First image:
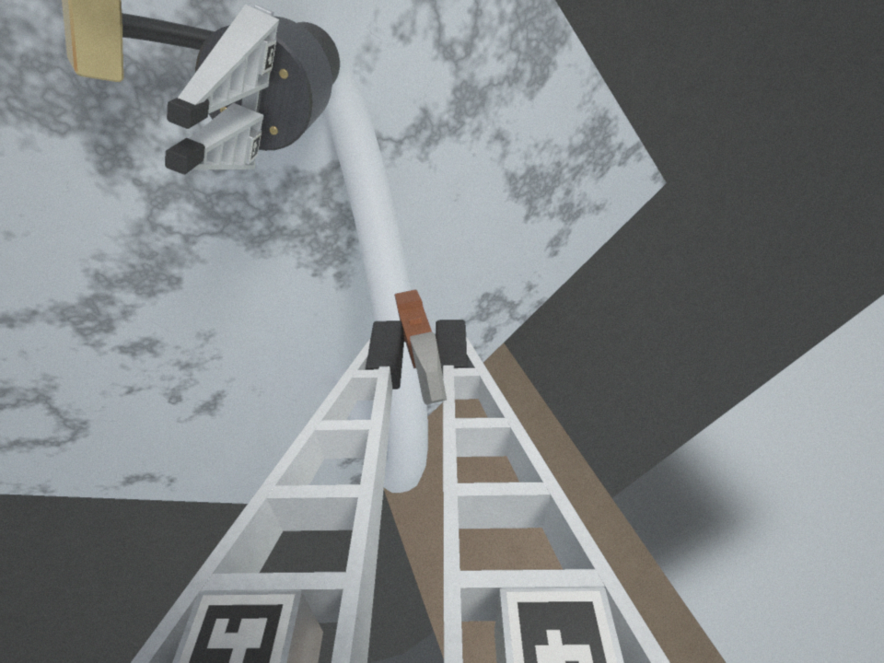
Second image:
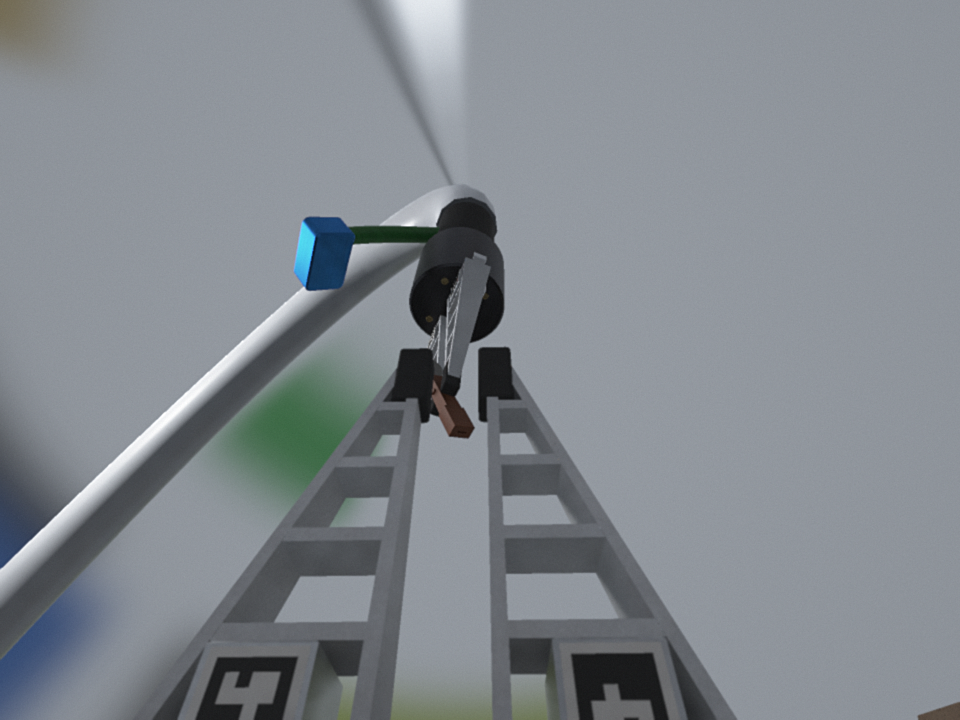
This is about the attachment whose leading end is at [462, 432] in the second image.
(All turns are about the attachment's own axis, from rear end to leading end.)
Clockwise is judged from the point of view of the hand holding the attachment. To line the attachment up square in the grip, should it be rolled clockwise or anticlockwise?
Clockwise
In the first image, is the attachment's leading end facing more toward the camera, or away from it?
Away
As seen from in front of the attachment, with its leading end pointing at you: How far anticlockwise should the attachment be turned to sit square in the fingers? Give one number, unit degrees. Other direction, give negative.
8.6
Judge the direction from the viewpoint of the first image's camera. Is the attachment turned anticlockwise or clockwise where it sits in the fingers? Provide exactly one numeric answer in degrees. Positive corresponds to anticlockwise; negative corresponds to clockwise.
8.6
